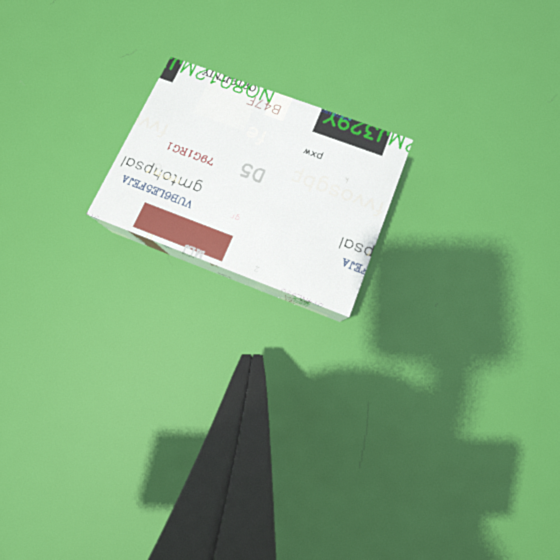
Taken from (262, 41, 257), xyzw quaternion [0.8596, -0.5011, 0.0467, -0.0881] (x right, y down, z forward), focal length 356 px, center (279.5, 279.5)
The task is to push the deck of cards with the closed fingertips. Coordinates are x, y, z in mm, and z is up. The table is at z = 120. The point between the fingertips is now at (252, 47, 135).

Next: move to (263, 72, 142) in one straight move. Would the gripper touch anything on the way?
No

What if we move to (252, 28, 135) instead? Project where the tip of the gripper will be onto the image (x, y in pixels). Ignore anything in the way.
(303, 397)

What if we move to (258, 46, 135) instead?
(265, 354)
